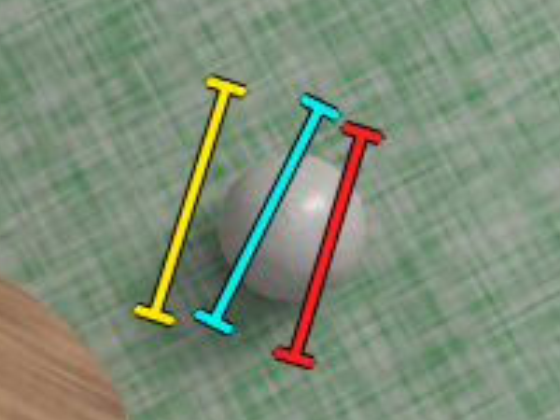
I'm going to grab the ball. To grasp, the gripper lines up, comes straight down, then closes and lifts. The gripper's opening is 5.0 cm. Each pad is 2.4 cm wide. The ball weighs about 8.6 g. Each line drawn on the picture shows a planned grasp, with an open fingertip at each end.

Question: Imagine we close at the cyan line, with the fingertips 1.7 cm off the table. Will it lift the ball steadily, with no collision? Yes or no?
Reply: Yes
